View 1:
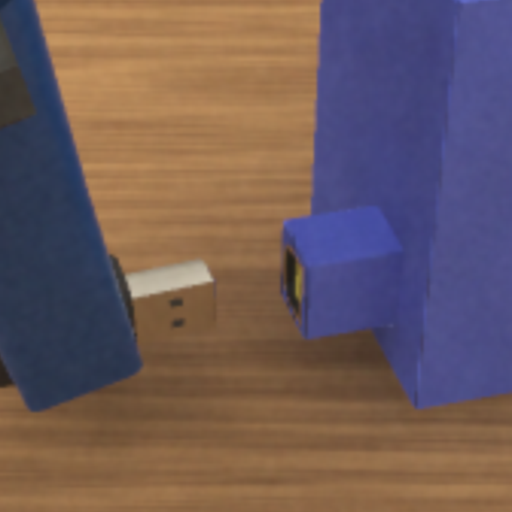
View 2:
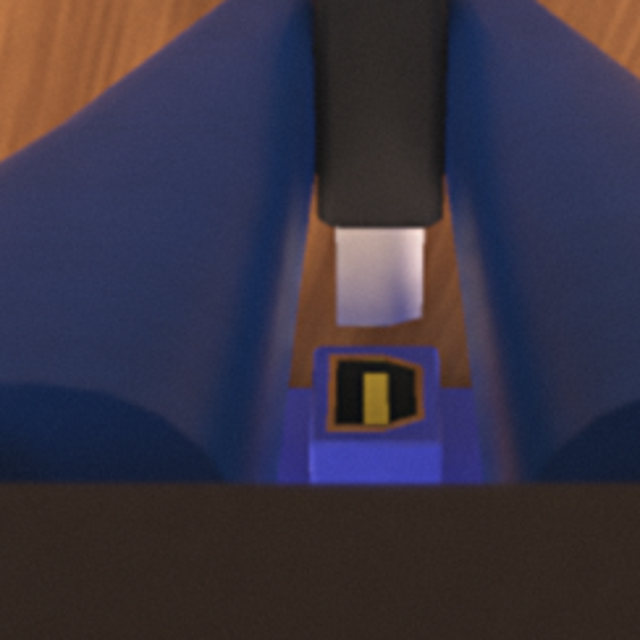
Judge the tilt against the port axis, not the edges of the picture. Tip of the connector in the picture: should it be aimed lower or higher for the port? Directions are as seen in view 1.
lower

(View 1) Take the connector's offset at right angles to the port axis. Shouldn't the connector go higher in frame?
No

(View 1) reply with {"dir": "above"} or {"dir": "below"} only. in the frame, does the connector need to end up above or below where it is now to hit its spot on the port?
{"dir": "below"}

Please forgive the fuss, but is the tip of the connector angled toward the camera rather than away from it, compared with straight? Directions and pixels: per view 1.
Yes

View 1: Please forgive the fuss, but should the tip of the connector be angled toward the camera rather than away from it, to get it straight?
No
